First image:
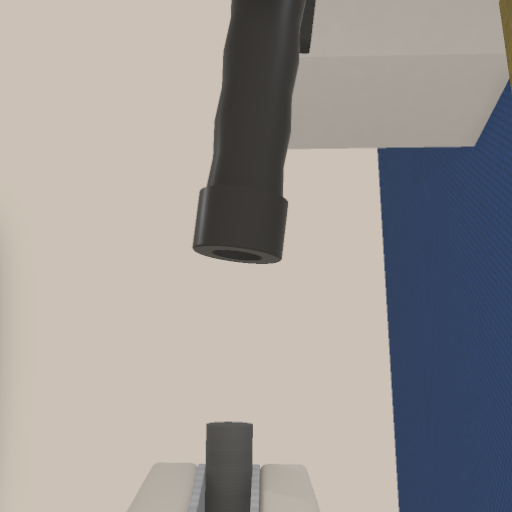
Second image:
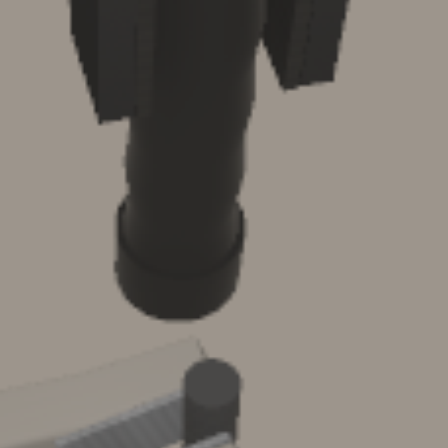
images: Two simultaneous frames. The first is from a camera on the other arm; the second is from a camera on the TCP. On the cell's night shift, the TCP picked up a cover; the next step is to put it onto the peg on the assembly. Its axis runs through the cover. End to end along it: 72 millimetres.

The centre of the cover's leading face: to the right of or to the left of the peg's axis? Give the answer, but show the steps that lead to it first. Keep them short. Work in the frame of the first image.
Leading end at [237, 255], peg at [229, 424]
Gap along the axis ≈ 31.8 mm
Pushed straight on, it lands at [234, 427]
Its miss has a component of 4.7 px right
Scale that way ≈ 5.34 px/mm
Offset = 4.7 / 5.34 = 0.9 mm
Final answer: Right

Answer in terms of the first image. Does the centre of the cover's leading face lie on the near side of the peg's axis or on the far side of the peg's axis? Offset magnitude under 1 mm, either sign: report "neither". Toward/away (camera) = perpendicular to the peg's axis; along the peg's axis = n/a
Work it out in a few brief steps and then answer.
The first image: leading end at [237, 255], peg at [229, 424]
The second image: leading end at [177, 269], peg at [212, 382]
Let g be the gap along the axis, d the offset away from the first image's camera, and s the offset to the right in the first image
s ≈ 0.9 mm
In the first image it looks 31.0 mm out along the axis: 0.99 g + 0.1 d = 31.0
In the second image it looks -5.4 mm across the axis (right is positive): 0.93 d + 0.37 s = -5.4
Solving: g = 31.9 mm, d = -6.2 mm
Final answer: Near side
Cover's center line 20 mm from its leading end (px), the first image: [249, 151]
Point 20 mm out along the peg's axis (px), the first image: [231, 320]
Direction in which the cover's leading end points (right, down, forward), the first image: [-0.12, 0.99, -0.08]
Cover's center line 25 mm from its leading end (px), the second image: [185, 159]
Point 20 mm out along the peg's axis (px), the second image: [215, 305]
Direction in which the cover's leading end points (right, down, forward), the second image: [-0.03, 0.51, 0.86]
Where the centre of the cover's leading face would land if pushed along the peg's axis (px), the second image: [175, 397]

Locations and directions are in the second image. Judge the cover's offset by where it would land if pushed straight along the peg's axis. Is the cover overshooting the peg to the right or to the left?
left
